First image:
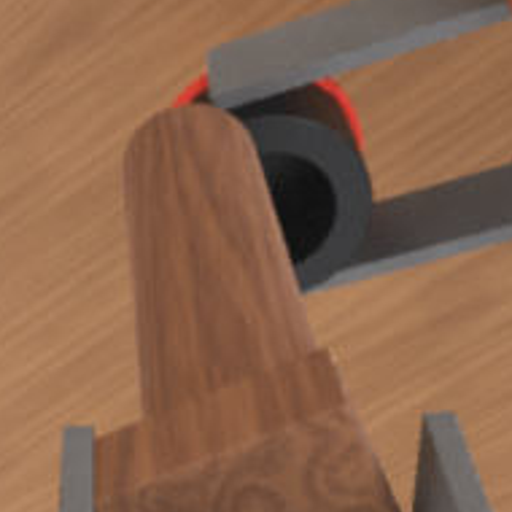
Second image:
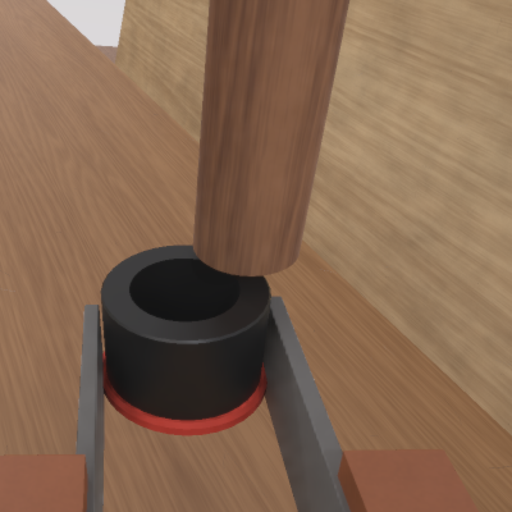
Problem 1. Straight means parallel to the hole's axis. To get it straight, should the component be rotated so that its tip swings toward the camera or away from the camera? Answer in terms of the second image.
Toward the camera
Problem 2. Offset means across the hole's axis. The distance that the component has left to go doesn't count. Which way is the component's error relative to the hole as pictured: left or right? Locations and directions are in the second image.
Right
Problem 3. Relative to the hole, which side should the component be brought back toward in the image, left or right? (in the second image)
Left
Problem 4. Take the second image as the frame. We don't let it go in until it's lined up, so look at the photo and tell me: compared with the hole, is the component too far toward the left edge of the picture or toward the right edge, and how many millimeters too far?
Toward the right edge, 11.5 mm
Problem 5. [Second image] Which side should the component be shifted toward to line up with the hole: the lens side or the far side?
the lens side
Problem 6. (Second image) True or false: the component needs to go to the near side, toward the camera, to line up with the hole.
True
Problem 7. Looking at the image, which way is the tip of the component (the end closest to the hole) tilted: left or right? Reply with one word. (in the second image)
left
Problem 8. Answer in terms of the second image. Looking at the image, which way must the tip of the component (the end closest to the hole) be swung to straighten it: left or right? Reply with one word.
right
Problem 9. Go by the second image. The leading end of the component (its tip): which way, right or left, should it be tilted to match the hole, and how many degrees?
Right, 2°
